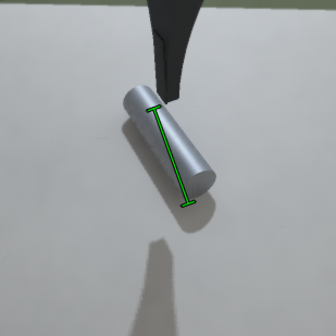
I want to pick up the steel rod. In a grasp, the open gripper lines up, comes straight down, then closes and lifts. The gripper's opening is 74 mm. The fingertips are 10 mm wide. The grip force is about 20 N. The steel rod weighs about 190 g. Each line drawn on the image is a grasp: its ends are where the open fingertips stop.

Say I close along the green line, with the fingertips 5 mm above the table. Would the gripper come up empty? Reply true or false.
true
